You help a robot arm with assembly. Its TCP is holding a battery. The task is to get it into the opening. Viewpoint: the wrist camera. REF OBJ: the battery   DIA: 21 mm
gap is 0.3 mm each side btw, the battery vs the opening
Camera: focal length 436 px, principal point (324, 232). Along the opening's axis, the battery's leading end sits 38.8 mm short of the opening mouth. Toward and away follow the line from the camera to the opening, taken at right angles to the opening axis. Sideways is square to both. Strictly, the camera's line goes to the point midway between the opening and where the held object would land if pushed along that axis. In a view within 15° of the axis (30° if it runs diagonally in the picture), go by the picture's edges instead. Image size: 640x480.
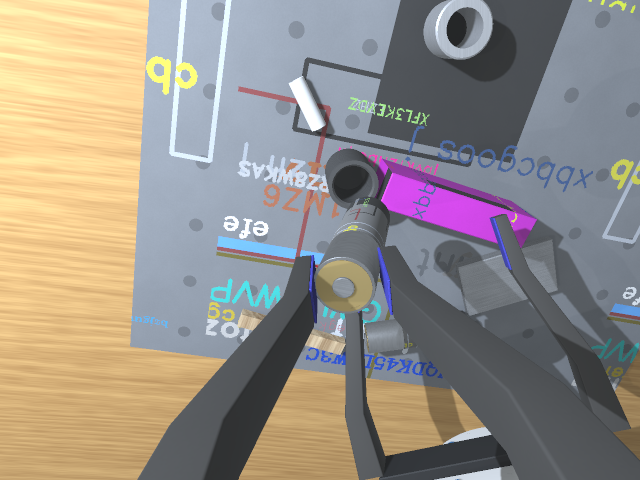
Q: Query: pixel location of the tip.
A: (367, 217)
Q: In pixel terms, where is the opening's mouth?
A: (353, 185)
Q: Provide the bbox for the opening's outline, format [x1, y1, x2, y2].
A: [334, 166, 372, 203]
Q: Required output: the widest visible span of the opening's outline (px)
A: 39 px
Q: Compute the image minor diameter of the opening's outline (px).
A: 37 px
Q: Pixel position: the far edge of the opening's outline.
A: (360, 202)
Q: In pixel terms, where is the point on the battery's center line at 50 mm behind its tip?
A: (352, 261)
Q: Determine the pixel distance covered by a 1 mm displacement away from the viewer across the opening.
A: 1.7
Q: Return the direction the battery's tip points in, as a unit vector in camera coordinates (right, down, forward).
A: [0.21, -0.35, 0.91]
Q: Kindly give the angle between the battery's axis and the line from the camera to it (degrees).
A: 20°
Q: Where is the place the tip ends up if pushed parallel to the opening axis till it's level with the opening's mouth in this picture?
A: (357, 192)
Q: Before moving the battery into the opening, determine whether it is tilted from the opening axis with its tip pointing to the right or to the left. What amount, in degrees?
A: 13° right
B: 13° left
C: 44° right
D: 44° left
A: A
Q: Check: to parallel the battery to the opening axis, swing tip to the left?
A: yes
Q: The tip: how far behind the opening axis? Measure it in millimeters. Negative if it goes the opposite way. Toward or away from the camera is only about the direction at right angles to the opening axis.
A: 4.8
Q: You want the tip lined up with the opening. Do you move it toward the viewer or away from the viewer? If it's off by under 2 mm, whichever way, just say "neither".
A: toward
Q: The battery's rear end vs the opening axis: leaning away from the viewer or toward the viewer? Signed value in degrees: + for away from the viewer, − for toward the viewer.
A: -8
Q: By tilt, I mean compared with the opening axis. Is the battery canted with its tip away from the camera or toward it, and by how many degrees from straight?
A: Tip away from the camera, 8°
